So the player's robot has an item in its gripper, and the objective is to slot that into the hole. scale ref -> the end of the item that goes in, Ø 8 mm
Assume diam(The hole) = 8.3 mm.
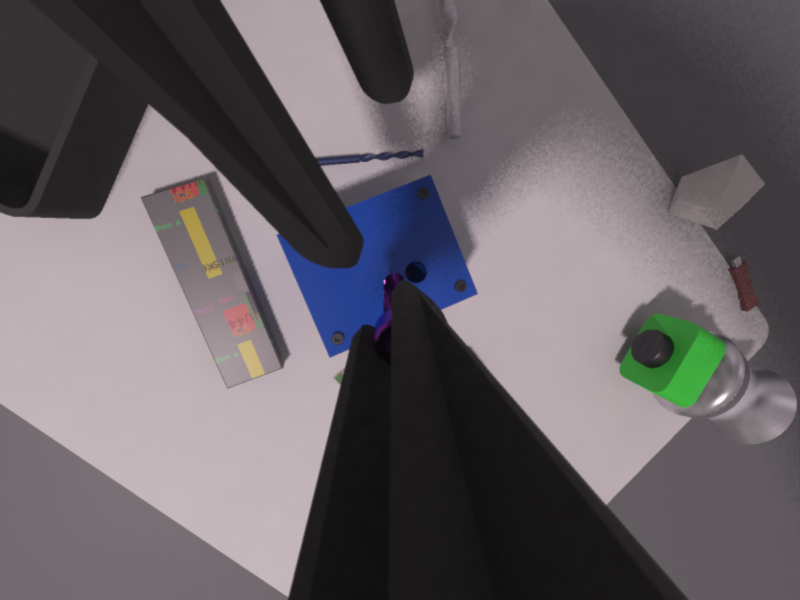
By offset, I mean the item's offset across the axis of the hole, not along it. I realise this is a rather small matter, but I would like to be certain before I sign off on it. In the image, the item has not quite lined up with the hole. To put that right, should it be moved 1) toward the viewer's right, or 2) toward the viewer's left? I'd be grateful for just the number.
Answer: 1
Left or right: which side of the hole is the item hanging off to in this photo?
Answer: left
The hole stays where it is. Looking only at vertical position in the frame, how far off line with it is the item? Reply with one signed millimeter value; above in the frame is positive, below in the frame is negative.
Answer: -4.2 mm
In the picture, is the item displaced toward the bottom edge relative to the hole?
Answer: Yes
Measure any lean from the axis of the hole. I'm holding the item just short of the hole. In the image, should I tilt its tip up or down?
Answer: Down
